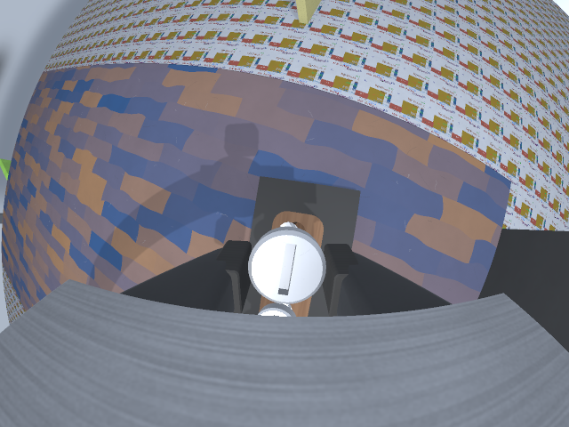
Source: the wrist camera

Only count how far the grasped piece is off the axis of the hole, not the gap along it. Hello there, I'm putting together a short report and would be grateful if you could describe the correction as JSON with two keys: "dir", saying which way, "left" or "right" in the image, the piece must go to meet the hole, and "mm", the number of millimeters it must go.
{"dir": "right", "mm": 4.8}

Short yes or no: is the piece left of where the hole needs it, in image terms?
Yes

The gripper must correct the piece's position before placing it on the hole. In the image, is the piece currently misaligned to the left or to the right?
To the left

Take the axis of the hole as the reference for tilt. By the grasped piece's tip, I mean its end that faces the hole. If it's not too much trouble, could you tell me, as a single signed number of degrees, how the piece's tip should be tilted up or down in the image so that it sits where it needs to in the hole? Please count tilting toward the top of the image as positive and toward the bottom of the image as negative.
-6°

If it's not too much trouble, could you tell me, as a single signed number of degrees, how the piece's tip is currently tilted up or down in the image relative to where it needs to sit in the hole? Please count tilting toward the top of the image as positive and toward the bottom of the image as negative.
+6°

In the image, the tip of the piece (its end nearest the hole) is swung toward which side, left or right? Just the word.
left

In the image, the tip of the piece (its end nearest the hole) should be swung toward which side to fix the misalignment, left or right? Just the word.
right

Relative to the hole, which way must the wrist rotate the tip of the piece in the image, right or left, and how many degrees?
Right, 7 degrees
